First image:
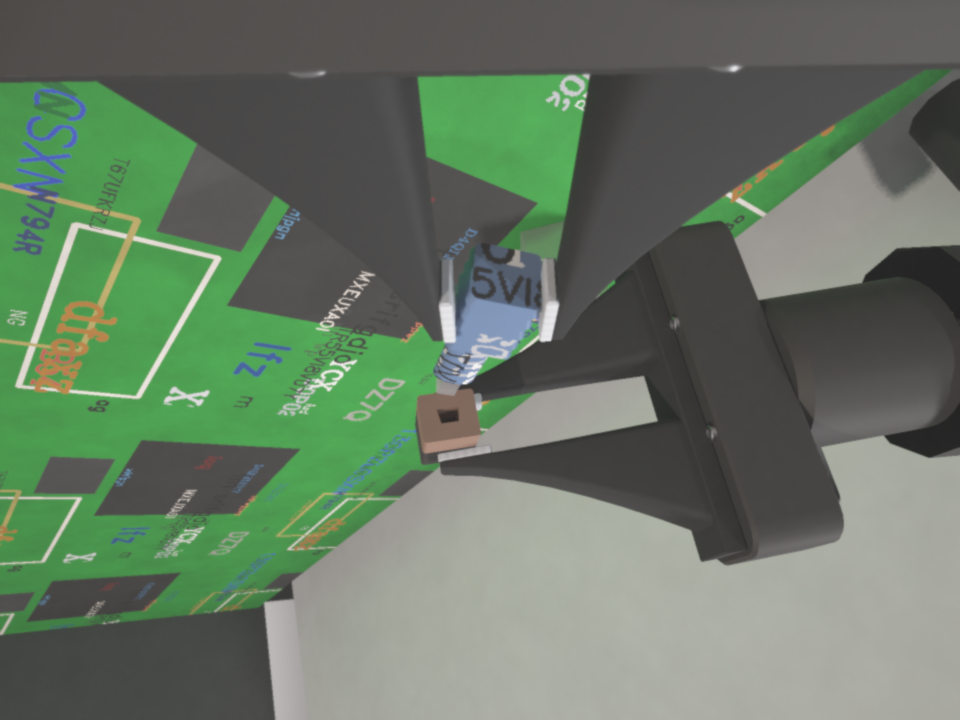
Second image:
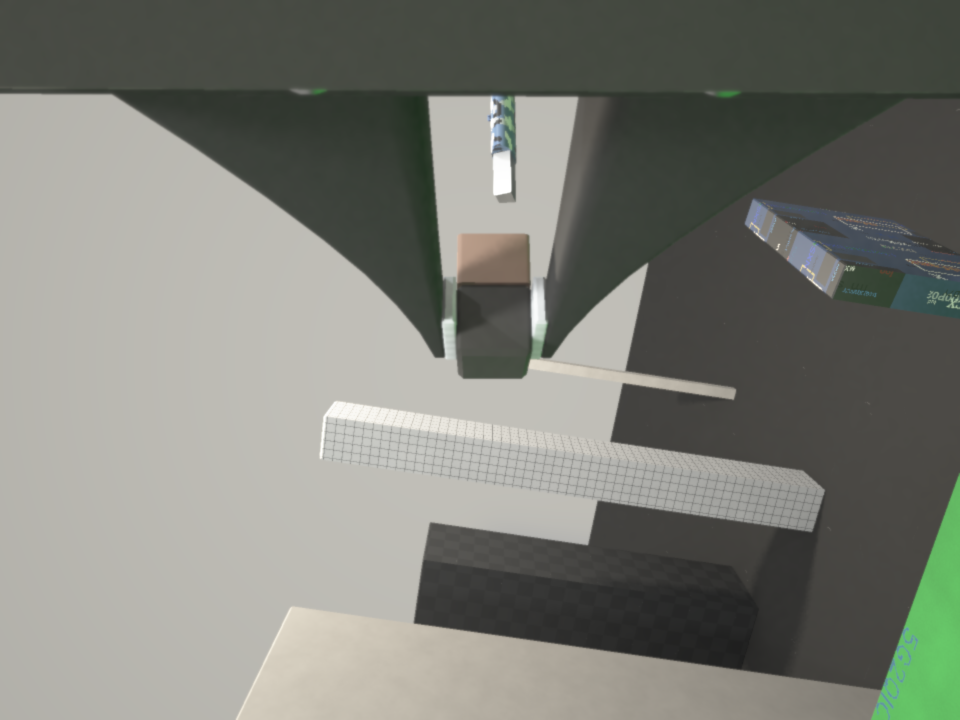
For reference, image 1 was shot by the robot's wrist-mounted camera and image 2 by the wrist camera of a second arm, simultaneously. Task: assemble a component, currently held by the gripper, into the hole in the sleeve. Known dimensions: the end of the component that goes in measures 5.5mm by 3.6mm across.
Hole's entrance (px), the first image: (448, 415)
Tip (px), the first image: (445, 388)
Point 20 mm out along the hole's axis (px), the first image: (454, 388)
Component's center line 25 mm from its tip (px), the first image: (468, 346)
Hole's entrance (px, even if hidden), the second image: (492, 253)
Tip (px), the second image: (505, 198)
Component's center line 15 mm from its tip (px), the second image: (503, 131)
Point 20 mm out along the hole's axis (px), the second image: (492, 168)
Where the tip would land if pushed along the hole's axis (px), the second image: (505, 256)
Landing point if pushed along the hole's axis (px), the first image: (442, 406)
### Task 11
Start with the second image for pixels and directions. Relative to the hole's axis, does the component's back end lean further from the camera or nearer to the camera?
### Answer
Nearer
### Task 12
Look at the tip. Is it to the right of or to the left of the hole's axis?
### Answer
Right
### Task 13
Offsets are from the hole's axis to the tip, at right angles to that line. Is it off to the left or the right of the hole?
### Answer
right
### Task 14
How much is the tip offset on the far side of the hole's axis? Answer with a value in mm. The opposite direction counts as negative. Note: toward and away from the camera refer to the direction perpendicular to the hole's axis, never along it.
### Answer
1.4
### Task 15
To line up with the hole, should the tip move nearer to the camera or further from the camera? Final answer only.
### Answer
Nearer
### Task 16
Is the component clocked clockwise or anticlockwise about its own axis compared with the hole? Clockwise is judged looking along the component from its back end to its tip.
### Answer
Clockwise
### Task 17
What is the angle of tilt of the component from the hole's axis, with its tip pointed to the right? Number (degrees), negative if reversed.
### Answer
0
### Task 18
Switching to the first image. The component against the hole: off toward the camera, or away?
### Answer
away
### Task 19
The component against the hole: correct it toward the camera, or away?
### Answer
toward the camera
